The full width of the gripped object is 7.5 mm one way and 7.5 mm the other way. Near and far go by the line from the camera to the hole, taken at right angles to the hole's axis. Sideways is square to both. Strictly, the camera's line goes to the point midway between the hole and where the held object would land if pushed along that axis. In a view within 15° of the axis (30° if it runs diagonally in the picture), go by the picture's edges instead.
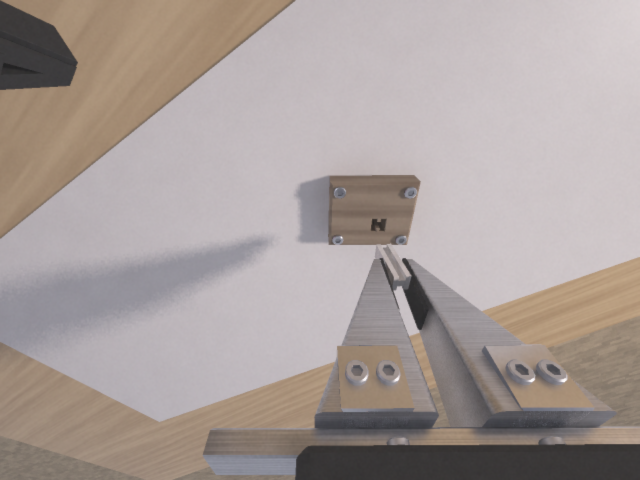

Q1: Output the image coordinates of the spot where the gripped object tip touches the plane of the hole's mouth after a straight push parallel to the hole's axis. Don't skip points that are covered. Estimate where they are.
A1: (372, 222)
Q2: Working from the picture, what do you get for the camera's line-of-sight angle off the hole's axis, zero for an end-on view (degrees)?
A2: 32
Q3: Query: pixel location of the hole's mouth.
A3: (378, 225)
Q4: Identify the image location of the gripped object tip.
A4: (382, 250)
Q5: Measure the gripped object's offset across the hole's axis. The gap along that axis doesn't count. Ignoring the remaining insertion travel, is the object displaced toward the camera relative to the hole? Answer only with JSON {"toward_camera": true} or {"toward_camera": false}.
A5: {"toward_camera": true}
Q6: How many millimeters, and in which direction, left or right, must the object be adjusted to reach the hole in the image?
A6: 2.6 mm, right
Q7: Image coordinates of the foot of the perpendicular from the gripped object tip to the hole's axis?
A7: (389, 253)
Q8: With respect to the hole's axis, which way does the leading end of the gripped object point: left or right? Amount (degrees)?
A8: 6° left
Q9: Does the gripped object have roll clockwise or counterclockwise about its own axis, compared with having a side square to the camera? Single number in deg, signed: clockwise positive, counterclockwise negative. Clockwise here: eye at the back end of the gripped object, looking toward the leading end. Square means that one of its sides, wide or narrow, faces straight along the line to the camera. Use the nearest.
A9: +31
